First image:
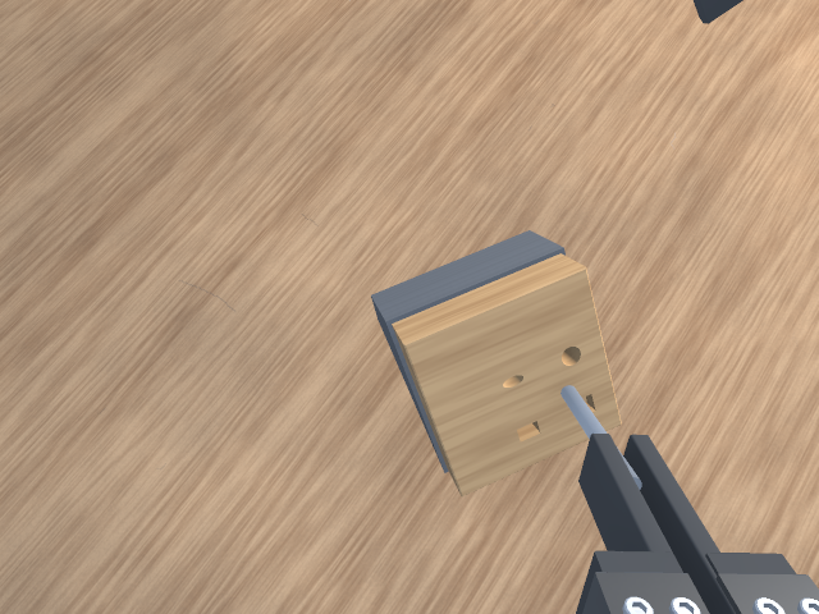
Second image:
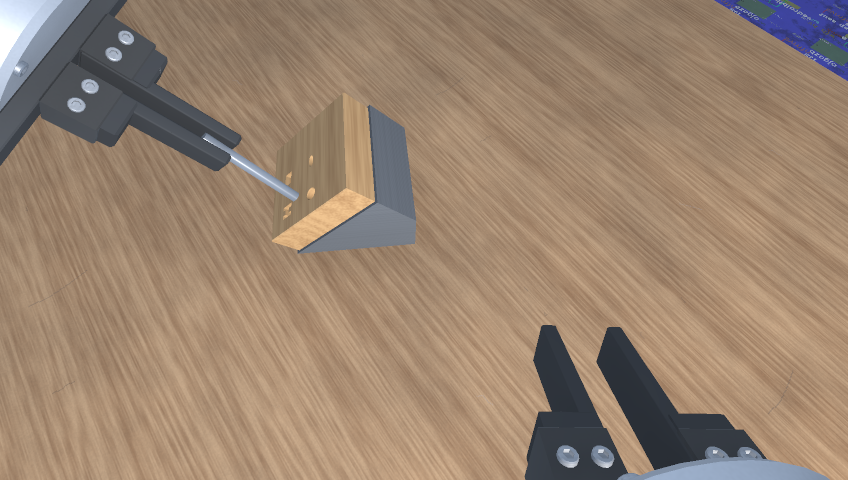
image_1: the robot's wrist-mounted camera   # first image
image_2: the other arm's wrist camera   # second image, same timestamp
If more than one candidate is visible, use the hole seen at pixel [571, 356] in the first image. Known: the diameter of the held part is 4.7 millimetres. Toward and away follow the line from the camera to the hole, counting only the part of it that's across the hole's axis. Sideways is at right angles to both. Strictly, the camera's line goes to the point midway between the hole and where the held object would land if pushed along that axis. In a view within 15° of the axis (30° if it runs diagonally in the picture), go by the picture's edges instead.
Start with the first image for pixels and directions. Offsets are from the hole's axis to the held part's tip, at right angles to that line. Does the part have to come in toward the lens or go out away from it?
in
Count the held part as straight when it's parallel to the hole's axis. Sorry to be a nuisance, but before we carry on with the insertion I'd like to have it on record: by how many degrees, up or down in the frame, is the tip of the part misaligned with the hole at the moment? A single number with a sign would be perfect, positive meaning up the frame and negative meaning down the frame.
+6°
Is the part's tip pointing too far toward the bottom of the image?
No
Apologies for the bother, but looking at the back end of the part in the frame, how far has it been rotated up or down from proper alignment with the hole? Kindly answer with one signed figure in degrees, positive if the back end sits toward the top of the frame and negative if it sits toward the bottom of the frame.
-6°
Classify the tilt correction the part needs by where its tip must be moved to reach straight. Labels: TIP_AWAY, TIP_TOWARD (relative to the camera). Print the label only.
TIP_TOWARD
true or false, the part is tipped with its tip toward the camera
false
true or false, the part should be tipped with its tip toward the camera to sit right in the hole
true
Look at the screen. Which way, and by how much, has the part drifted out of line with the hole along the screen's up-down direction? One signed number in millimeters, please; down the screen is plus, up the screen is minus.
+8.5 mm
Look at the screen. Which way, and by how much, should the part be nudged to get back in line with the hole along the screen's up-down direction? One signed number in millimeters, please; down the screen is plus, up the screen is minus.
-8.5 mm
